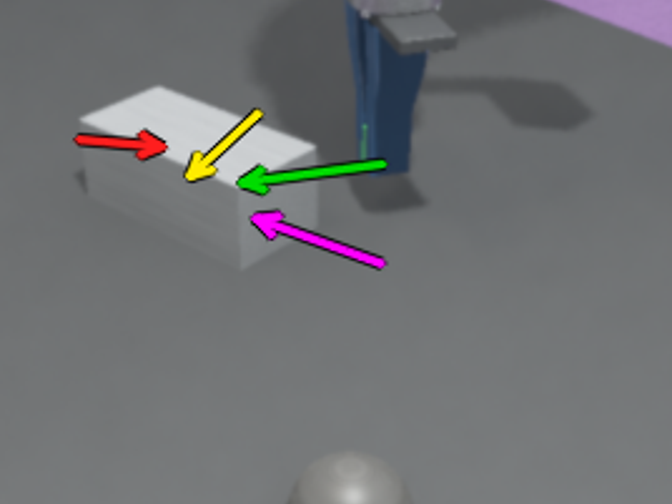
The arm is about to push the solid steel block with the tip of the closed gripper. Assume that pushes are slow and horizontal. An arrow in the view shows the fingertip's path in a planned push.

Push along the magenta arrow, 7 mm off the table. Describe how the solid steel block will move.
It slides along with almost no turn.

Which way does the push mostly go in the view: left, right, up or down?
left

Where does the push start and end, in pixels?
From (380, 263) to (256, 218)
